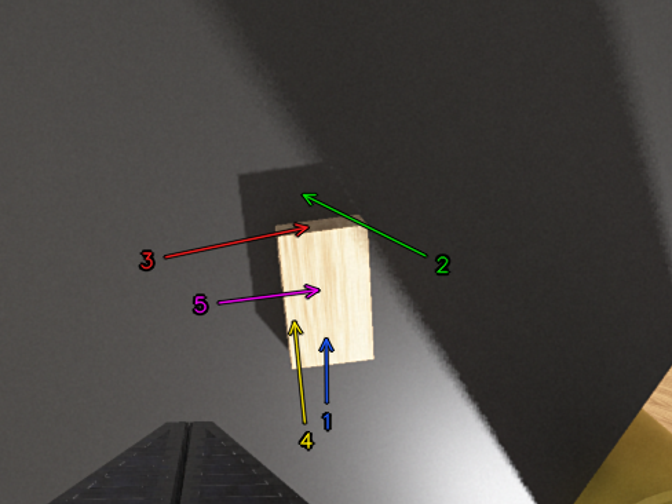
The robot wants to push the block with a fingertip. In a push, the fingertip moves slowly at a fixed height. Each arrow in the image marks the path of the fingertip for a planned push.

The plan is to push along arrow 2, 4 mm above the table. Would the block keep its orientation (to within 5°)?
No.
